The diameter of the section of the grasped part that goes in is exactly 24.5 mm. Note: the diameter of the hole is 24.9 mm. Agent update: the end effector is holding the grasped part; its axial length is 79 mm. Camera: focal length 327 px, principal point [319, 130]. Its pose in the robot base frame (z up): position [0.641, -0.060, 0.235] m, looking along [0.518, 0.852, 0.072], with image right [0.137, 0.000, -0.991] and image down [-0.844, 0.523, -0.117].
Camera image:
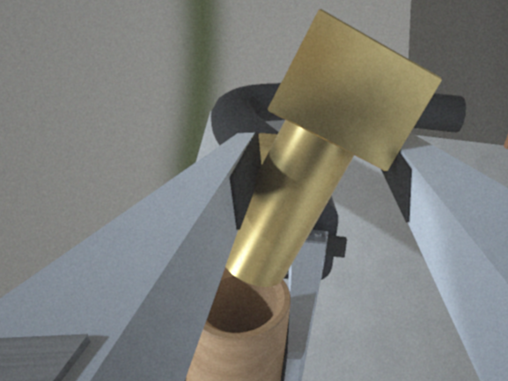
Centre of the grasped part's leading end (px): [253, 259]
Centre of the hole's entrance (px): [241, 295]
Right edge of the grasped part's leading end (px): [285, 270]
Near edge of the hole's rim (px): [238, 327]
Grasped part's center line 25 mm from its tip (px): [286, 197]
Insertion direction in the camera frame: [-0.13, 0.96, 0.26]
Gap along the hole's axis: 11.2 mm
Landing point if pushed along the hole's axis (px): [250, 286]
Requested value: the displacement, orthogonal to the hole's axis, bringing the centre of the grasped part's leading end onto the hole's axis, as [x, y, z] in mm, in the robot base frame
[-3.6, -3.5, 1.7]
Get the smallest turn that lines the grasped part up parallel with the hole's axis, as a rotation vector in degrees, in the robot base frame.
[-15, -14, -6]
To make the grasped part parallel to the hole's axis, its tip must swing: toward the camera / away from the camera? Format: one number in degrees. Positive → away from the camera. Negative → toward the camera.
1
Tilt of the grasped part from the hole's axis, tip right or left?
Left
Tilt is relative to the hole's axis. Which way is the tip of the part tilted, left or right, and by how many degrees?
Left, 21 degrees
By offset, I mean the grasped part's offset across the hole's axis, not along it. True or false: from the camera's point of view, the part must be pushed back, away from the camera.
False
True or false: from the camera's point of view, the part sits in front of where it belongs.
False
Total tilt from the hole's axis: 21°
